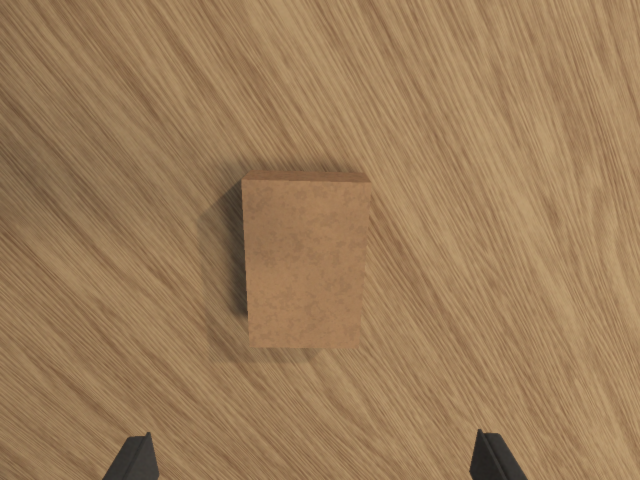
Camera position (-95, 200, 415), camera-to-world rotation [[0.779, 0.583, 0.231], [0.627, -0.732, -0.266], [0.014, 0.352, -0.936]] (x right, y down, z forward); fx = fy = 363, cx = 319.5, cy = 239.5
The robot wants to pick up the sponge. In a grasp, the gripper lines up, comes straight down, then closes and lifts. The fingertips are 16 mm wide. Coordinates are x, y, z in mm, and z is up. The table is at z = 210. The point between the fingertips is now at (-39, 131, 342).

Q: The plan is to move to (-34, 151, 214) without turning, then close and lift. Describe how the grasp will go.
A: A finger hits the sponge on the way in.

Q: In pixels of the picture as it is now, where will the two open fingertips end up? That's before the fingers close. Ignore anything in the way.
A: (270, 242) and (417, 242)
